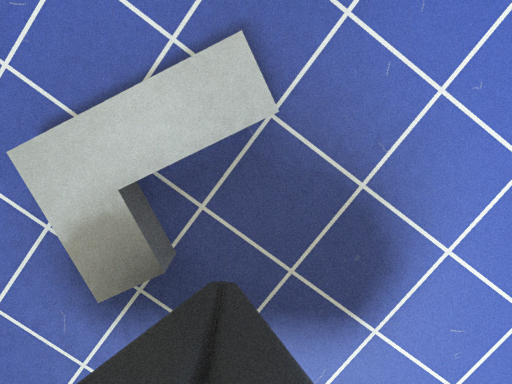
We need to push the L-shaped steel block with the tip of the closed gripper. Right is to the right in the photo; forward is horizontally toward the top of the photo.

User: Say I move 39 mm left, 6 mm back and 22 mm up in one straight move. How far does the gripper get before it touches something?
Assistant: All the way

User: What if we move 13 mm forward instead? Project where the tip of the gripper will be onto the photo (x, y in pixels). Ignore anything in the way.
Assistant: [222, 262]
